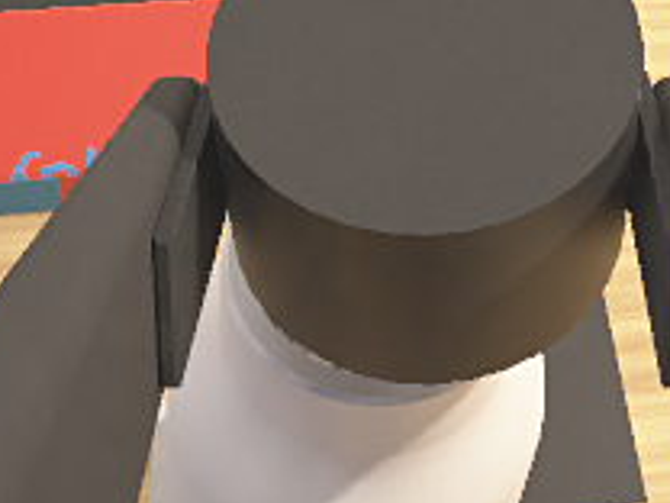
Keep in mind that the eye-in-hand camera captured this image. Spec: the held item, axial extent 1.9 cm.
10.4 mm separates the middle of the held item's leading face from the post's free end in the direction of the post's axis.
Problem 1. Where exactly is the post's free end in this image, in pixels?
(376, 256)
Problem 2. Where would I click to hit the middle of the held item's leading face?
(428, 201)
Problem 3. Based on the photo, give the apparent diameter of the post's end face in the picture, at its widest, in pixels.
294
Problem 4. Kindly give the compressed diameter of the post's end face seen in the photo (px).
261
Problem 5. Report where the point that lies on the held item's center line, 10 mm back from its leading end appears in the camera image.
(426, 122)
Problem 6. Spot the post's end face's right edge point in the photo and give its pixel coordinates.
(521, 282)
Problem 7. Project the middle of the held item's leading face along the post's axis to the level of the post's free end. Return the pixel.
(415, 273)
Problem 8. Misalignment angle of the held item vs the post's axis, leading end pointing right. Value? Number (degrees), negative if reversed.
6.8
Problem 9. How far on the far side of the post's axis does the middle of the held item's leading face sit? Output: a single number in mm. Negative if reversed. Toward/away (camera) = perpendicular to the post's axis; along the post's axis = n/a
-0.8
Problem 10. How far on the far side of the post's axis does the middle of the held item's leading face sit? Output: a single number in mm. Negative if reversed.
-0.8
